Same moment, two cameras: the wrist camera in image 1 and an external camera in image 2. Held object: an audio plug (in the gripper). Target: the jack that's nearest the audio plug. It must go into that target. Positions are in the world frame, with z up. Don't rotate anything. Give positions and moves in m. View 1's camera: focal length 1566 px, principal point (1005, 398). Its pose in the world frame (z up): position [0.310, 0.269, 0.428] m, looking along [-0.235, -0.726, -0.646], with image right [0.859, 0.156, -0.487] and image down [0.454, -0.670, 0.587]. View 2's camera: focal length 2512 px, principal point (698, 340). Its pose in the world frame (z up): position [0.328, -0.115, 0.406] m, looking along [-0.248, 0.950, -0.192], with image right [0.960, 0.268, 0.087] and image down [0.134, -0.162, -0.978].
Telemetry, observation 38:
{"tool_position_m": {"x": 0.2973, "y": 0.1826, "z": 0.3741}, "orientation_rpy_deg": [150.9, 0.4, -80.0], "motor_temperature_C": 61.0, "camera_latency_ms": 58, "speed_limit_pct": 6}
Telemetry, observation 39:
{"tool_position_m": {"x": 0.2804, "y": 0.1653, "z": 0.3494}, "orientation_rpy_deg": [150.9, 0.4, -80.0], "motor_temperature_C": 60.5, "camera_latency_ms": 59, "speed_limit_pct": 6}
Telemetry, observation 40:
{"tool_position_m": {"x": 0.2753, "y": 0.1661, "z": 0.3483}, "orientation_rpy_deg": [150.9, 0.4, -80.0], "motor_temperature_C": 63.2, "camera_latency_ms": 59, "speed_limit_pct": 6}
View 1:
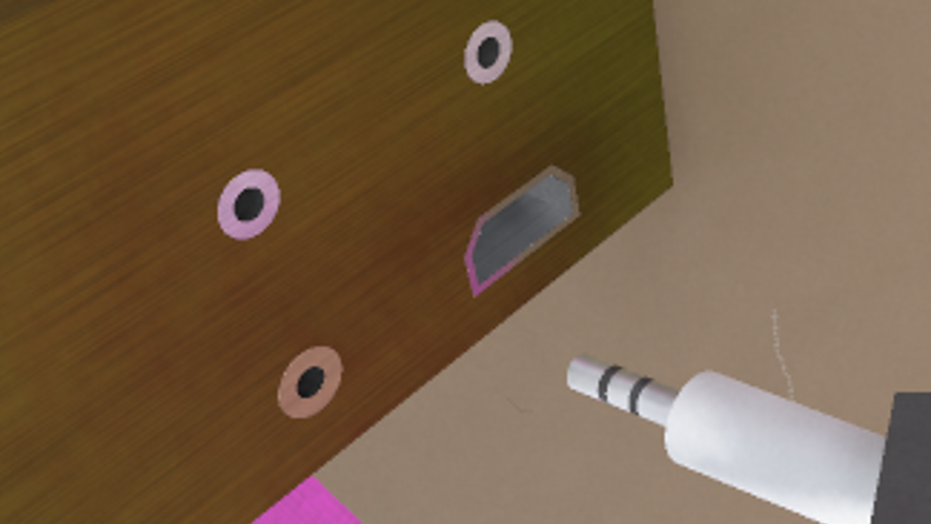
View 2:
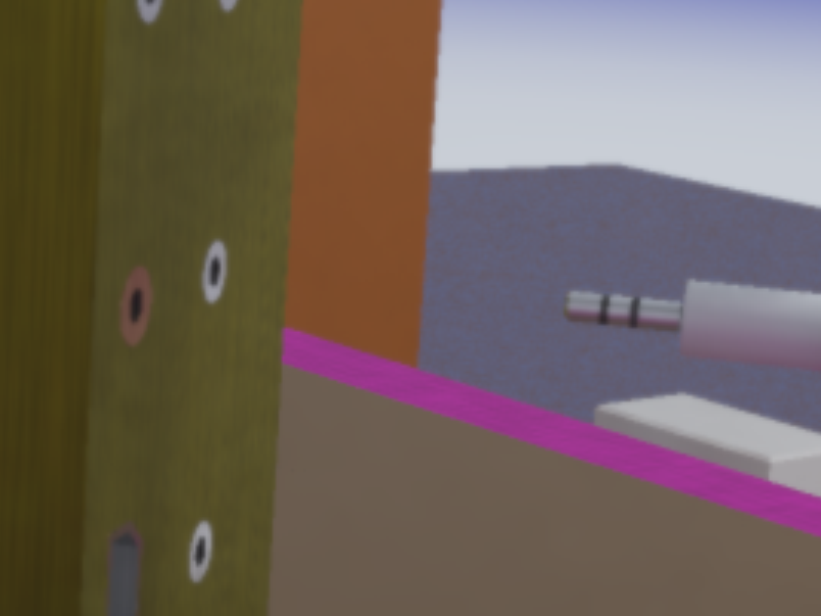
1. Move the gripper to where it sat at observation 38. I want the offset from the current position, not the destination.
{"x": 0.0220, "y": 0.0165, "z": 0.0258}
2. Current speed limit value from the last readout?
6%
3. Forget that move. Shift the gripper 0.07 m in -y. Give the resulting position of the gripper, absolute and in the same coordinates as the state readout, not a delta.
{"x": 0.2753, "y": 0.0961, "z": 0.3483}
